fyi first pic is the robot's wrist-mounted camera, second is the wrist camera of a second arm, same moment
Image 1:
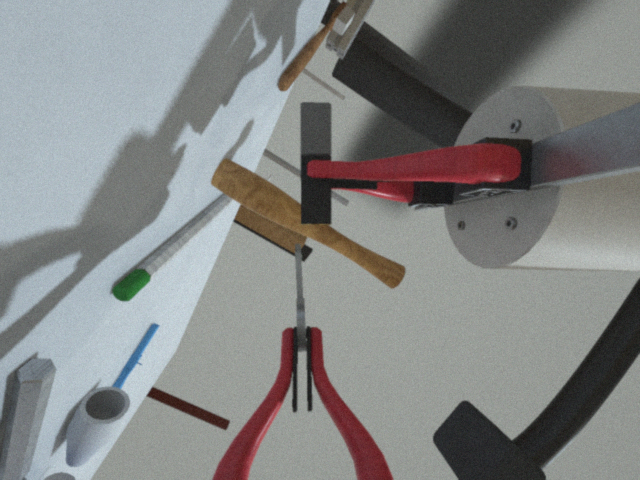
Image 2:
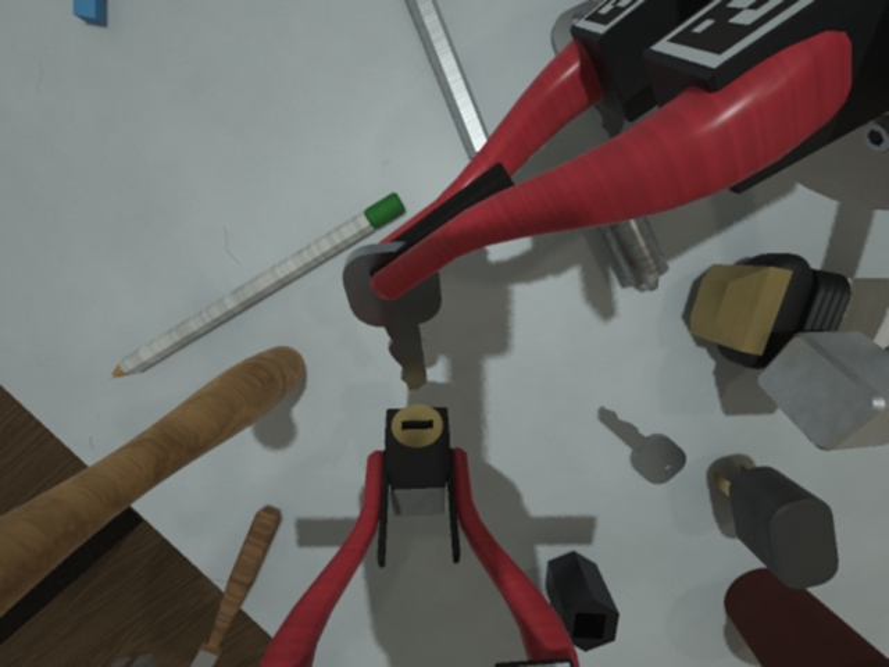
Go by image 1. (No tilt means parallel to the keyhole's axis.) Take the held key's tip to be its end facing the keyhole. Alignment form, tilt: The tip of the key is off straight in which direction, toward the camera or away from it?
The tip is off straight by 6° toward the camera.
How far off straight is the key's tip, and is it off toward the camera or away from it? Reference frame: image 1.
6°, toward the camera
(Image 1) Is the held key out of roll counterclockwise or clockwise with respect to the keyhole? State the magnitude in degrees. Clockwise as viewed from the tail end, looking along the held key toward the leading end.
0°
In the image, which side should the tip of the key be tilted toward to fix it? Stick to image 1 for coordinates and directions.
Right
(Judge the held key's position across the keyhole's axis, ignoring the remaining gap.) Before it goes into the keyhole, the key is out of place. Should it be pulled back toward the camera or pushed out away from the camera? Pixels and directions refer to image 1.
Pulled back
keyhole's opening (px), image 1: (315, 224)
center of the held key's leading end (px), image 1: (297, 243)
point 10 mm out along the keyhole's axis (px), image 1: (315, 247)
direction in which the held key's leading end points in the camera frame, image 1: [-0.04, -0.99, -0.13]
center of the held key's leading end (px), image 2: (413, 386)
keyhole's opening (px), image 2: (417, 424)
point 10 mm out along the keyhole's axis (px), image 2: (416, 403)
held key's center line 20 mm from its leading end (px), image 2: (403, 338)
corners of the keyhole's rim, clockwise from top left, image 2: (401, 420), (433, 419), (433, 428), (401, 429)
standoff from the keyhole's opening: 8.3 mm
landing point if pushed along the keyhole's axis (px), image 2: (413, 404)
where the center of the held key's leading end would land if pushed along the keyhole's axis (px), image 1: (297, 224)
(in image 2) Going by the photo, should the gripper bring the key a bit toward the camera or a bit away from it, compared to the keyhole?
A bit toward the camera, 7.5 mm.
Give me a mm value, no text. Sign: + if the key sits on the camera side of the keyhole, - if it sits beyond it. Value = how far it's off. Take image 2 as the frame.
-7.5
